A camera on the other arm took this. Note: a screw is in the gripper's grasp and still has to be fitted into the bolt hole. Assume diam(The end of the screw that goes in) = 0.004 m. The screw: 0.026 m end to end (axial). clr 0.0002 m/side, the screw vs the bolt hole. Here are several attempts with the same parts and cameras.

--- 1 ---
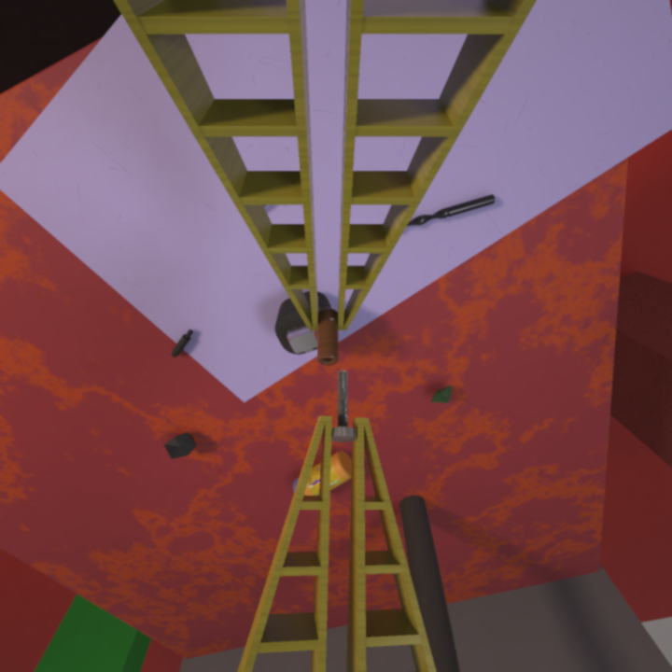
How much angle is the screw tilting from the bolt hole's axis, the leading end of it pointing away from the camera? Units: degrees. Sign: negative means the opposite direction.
+3
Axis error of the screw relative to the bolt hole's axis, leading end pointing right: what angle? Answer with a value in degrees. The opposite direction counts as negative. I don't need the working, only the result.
+1
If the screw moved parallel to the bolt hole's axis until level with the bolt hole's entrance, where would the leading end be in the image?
[342, 361]

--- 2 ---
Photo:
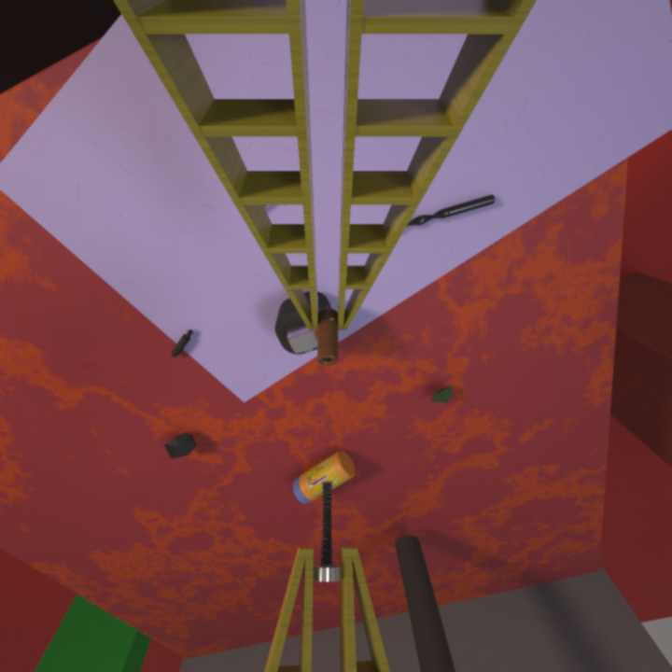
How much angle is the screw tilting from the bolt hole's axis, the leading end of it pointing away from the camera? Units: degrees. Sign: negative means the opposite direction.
0
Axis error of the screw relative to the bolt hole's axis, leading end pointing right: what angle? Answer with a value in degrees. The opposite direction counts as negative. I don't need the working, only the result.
0
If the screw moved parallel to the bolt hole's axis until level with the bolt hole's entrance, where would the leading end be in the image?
[327, 361]

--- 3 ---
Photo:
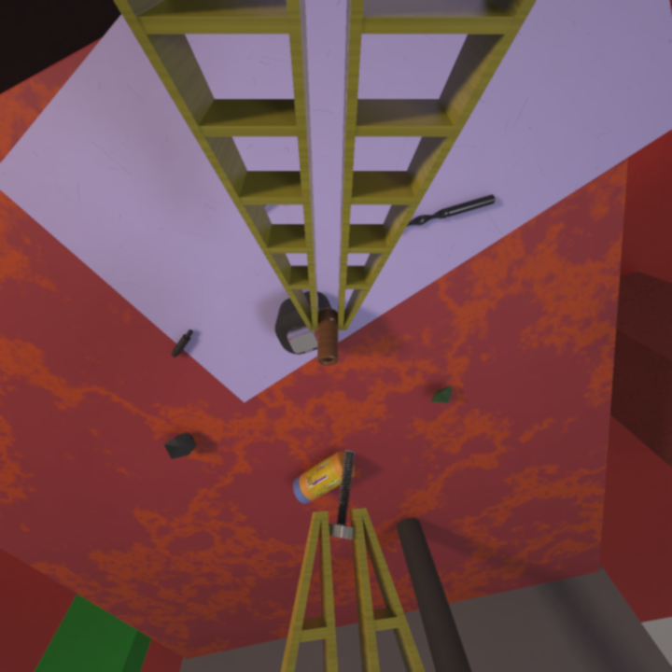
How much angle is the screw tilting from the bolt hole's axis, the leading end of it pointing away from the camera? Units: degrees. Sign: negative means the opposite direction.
+2
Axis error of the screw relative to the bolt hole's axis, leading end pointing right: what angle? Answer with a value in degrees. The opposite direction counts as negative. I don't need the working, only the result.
+9
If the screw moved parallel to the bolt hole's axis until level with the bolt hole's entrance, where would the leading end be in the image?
[347, 363]

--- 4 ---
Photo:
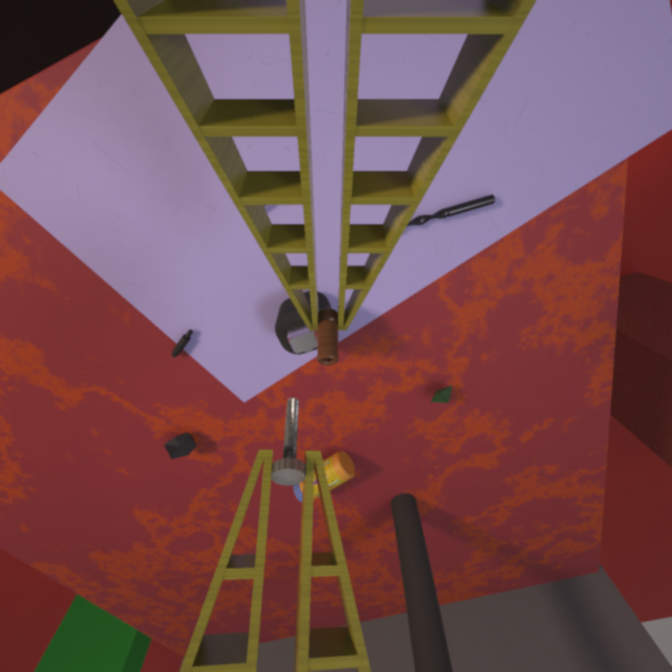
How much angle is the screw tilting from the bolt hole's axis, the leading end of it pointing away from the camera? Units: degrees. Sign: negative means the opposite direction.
+21
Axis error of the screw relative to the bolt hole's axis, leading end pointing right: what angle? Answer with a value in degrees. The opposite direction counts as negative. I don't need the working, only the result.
-1
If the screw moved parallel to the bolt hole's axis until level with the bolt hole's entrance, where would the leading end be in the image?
[296, 346]

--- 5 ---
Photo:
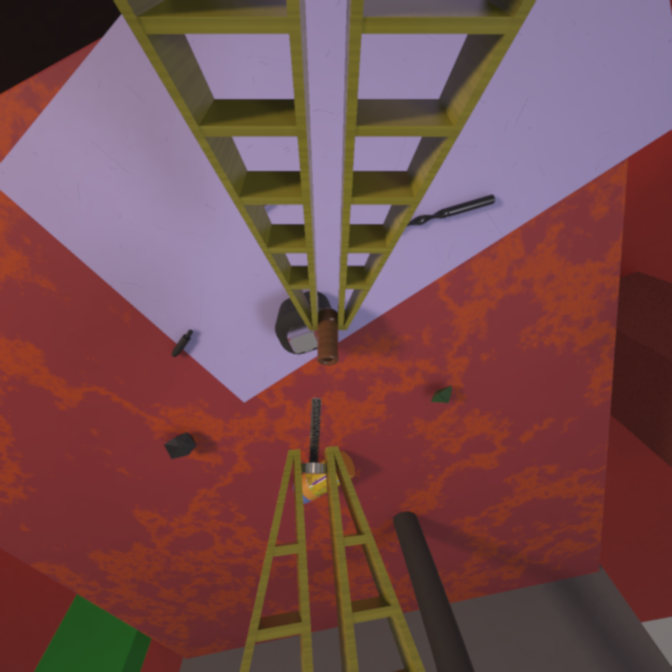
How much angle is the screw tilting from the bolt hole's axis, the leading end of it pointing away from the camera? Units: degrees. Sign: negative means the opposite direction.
-4
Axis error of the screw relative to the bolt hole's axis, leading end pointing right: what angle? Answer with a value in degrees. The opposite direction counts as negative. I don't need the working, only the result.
+2
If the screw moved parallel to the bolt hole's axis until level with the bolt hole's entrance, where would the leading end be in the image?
[317, 362]

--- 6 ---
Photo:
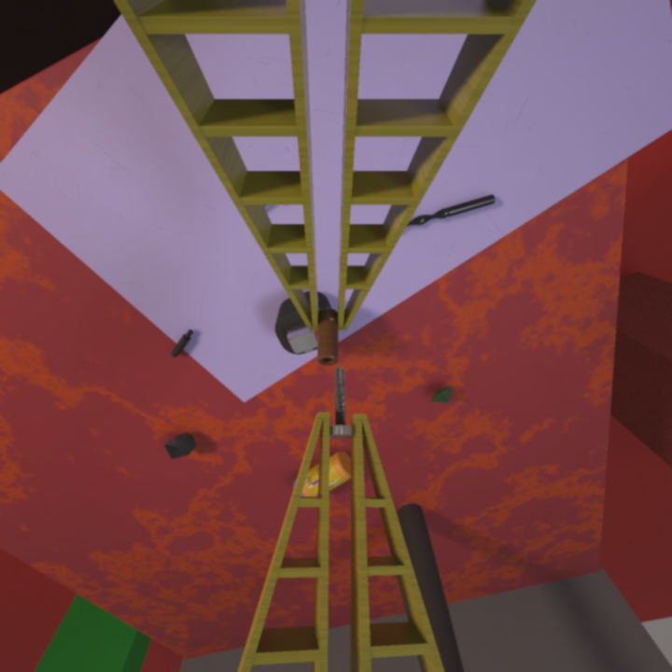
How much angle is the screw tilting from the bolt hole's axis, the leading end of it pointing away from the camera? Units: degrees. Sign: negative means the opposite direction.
-1
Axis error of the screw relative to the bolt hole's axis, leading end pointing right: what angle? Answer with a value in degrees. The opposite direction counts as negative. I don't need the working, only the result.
0
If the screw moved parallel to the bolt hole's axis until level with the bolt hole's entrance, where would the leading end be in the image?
[339, 359]

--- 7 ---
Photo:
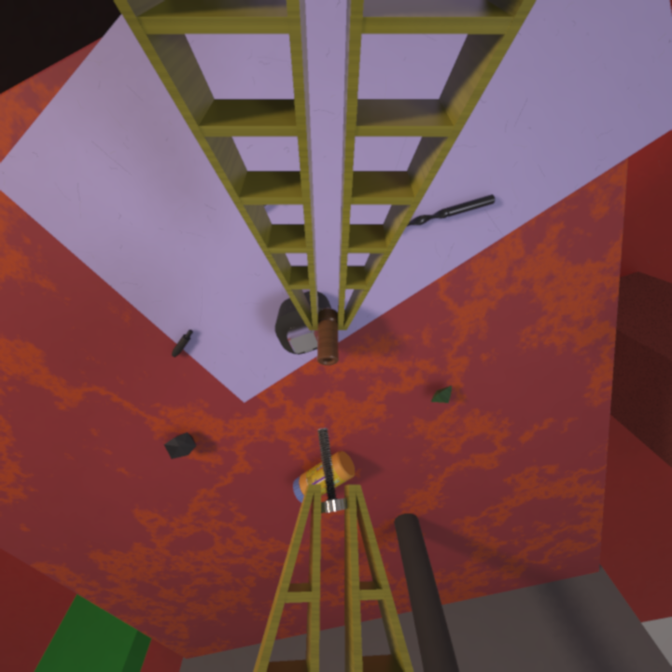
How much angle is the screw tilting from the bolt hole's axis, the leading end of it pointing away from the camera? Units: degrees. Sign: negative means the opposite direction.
-2
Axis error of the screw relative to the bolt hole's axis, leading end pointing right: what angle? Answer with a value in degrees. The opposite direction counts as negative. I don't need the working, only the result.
-9
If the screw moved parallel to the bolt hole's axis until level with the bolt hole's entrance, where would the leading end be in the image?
[323, 361]
